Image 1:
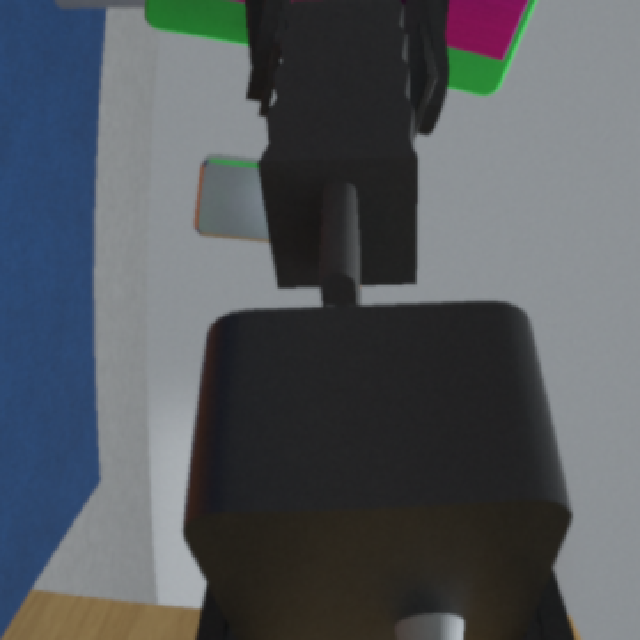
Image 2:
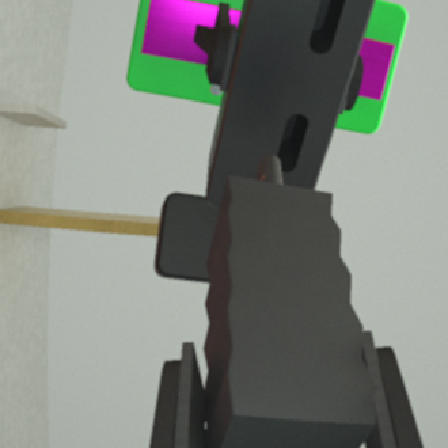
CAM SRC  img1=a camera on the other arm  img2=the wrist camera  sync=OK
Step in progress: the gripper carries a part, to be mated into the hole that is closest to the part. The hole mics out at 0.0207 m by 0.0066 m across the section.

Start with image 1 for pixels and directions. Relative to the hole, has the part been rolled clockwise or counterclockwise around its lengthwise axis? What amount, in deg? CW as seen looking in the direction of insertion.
Clockwise, 1°
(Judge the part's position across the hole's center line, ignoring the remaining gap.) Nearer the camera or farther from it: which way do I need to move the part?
Farther from it.
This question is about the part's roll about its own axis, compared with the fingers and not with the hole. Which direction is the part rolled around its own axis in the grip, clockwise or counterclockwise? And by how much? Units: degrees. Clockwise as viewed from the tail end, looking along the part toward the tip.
Clockwise, 17°
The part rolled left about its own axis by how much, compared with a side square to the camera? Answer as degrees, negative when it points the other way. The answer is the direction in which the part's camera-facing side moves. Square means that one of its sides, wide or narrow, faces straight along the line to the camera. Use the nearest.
4
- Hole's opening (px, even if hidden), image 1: (415, 452)
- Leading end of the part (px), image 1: (340, 317)
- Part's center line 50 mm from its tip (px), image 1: (345, 123)
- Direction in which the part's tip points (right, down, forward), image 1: [0.05, 0.72, -0.69]
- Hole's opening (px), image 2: (291, 144)
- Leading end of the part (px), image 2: (263, 183)
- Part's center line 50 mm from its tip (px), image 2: (274, 326)
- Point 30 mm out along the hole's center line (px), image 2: (299, 202)
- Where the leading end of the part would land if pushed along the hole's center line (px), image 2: (261, 140)
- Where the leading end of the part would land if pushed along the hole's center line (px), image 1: (341, 453)
